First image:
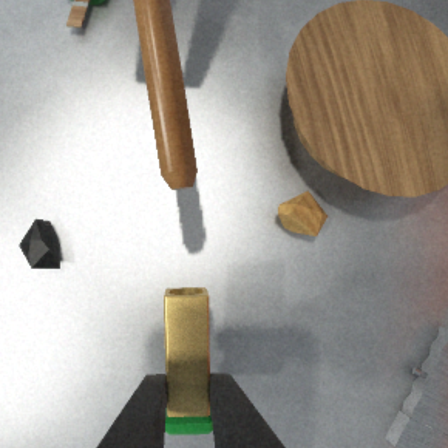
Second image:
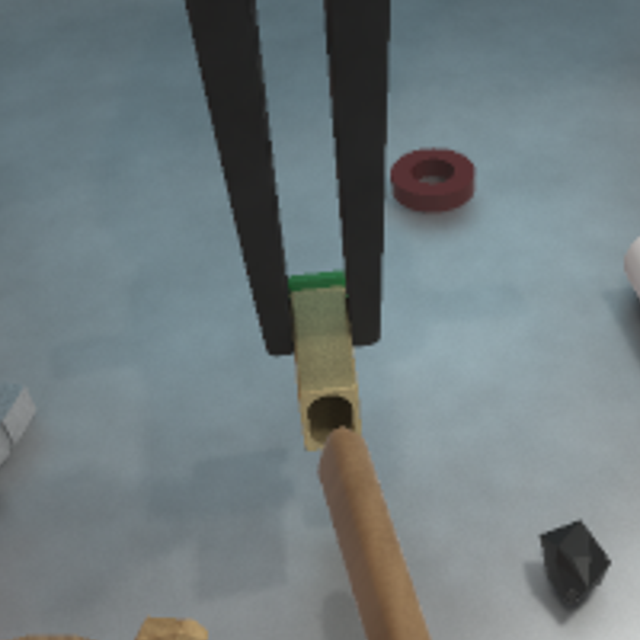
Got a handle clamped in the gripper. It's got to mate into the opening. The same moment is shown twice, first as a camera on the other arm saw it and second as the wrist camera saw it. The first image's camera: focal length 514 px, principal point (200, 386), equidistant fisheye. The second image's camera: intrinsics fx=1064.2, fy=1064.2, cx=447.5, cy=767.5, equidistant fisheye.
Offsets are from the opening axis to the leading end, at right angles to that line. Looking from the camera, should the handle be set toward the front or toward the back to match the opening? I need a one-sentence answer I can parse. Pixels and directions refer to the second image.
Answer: It should be set toward the back.

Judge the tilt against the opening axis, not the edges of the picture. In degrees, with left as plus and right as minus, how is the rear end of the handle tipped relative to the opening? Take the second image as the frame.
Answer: -7.8°

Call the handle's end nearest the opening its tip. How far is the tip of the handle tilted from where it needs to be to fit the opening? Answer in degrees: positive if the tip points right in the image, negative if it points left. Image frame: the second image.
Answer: -7.8°

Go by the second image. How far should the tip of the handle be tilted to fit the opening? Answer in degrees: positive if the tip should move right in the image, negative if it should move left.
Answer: +7.8°

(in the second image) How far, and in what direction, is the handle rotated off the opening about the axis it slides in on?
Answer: 25.1 degrees clockwise

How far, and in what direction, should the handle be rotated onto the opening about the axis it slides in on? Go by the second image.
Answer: 25.1 degrees counterclockwise

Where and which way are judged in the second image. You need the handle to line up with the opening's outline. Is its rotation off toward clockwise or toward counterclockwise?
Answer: It's off toward clockwise.
